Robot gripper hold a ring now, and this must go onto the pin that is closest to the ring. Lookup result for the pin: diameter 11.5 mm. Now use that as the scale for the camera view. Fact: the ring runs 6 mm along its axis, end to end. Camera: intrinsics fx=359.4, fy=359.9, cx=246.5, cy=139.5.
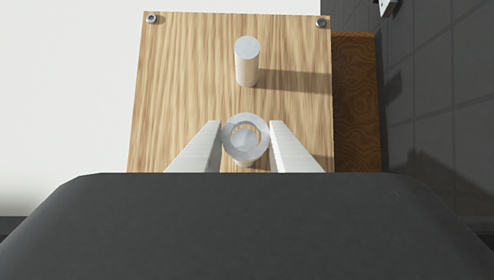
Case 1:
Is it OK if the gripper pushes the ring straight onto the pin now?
No. Move the ring 0.6 mm to the left. Then slide it straight on.

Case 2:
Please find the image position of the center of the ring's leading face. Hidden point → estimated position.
(245, 138)

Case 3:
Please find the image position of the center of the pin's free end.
(244, 141)

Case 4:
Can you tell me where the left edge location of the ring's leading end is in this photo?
(221, 138)

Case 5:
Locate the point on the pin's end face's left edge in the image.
(230, 141)

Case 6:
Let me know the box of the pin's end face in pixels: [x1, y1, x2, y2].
[230, 128, 257, 154]

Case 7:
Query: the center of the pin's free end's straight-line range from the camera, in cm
15.0 cm

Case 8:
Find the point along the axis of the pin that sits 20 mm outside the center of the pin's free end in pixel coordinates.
(243, 128)

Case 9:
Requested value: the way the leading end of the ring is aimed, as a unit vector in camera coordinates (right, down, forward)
[-0.01, 0.21, 0.98]

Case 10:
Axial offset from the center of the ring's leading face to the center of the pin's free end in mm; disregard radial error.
Hard to tell from nearly end-on: roughly 0 to 8 mm. A look from the side would settle it.

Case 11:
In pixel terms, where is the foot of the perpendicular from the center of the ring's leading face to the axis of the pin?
(244, 139)

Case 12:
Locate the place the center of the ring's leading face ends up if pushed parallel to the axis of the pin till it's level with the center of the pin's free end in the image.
(245, 140)
